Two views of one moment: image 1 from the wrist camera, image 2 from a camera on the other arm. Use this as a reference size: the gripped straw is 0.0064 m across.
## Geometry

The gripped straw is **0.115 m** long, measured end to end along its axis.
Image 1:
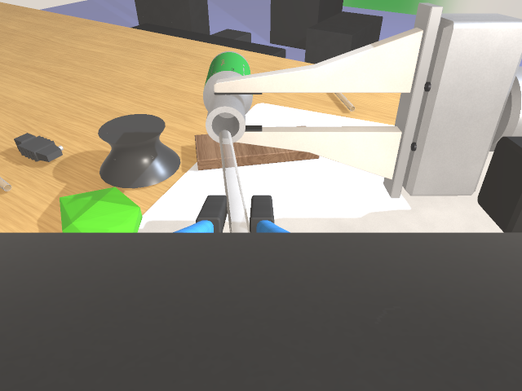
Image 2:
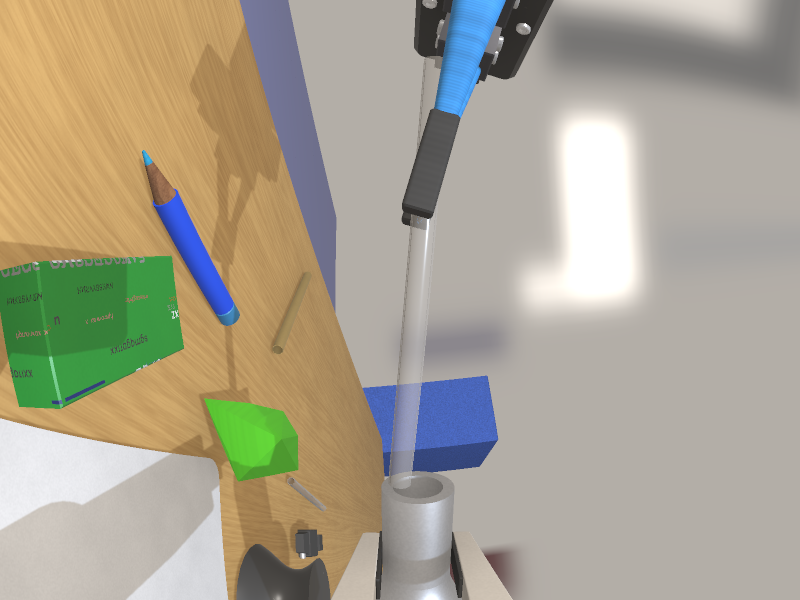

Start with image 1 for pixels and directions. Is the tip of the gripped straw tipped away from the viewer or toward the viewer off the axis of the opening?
Away
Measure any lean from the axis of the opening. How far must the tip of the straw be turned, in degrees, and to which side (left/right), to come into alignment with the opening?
4 degrees, right
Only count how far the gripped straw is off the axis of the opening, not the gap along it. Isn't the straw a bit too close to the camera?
No
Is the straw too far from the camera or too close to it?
Too far from the camera, by 5.2 mm.
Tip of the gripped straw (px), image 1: (224, 135)
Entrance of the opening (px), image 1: (225, 125)
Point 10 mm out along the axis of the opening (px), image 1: (225, 133)
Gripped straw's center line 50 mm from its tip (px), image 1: (231, 174)
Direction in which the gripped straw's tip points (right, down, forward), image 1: [-0.13, -0.45, 0.88]
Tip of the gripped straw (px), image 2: (399, 482)
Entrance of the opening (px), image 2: (417, 486)
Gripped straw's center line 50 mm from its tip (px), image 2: (415, 309)
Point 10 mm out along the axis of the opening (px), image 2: (418, 454)
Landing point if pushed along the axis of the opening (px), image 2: (399, 485)
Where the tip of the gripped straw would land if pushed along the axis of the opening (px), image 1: (224, 135)
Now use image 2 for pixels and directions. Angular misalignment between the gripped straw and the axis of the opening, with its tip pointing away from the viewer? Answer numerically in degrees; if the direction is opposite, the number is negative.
5
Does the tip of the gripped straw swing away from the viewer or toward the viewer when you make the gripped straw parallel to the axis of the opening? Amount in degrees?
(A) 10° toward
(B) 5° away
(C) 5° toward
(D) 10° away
C
